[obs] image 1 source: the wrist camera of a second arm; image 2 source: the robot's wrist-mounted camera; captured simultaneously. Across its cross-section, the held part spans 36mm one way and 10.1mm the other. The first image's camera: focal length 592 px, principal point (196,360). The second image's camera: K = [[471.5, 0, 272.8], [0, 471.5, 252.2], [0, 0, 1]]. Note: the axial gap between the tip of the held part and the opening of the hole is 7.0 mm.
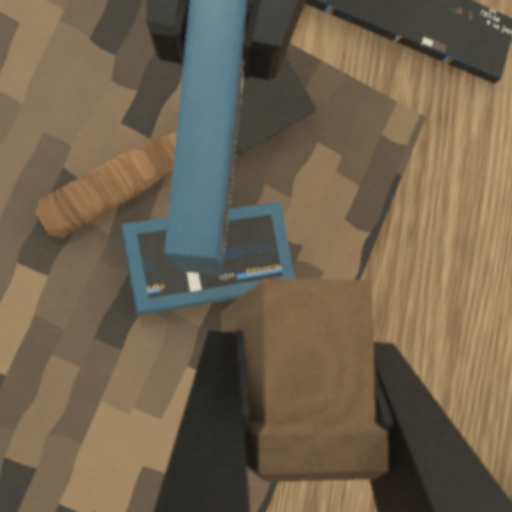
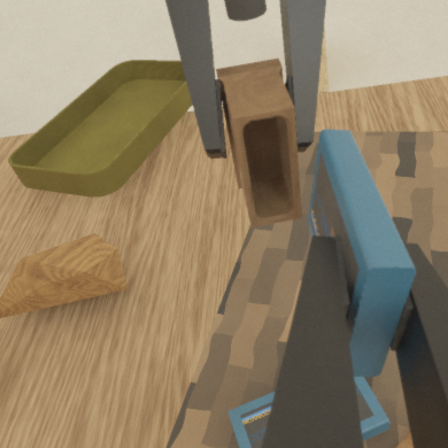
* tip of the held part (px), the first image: (197,266)
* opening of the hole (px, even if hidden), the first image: (283,298)
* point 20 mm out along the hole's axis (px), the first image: (282,205)
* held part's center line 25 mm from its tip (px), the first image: (209,145)
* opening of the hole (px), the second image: (270,173)
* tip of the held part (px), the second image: (328,180)
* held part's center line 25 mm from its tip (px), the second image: (341,223)
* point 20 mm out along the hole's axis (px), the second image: (282,211)
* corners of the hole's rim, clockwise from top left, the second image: (241,125), (287,116), (295,214), (257,221)
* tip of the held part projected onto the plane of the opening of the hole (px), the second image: (322,168)
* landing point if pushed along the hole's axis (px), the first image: (197,299)
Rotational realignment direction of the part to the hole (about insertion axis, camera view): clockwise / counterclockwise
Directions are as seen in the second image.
counterclockwise
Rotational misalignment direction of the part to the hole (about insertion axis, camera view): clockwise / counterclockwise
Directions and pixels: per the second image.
clockwise
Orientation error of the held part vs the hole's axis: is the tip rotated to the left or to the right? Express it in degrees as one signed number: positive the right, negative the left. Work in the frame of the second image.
+4
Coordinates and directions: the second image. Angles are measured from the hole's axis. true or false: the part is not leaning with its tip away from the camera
false
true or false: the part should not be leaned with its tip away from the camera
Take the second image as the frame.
true
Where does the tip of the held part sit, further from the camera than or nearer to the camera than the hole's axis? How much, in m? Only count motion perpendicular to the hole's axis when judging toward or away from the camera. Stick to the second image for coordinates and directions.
further, 0.0060 m
